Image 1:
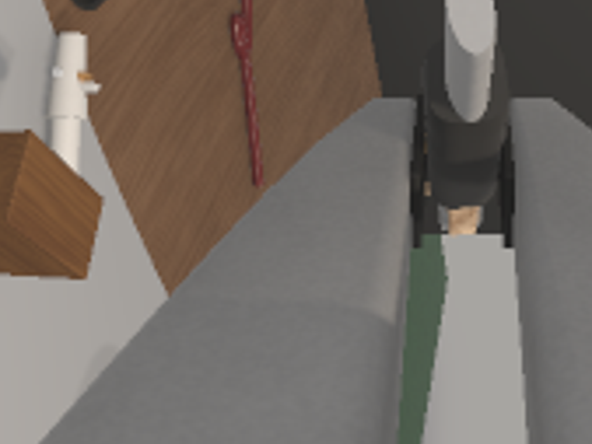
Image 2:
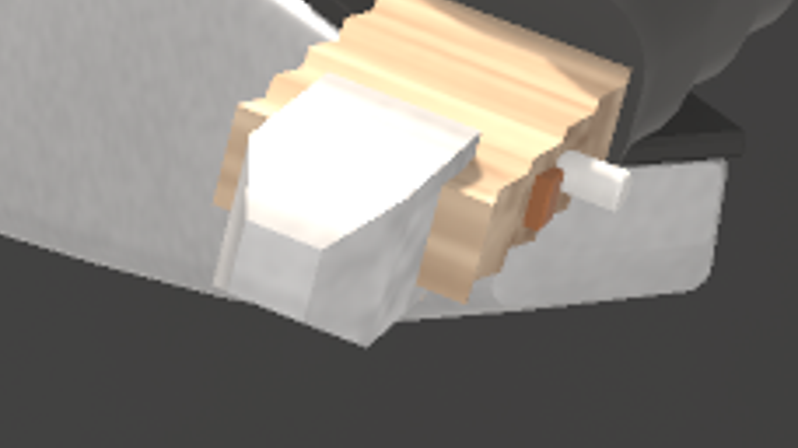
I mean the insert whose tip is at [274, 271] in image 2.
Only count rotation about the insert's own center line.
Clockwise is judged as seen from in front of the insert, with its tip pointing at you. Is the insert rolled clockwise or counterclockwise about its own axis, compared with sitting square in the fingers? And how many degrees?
clockwise, 7°
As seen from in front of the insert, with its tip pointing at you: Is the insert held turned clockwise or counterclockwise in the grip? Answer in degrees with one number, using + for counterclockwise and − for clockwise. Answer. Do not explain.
-7
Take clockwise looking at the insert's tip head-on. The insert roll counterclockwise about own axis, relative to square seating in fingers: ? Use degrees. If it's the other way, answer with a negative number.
-7
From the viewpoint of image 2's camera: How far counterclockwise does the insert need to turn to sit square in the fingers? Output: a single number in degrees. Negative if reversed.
7
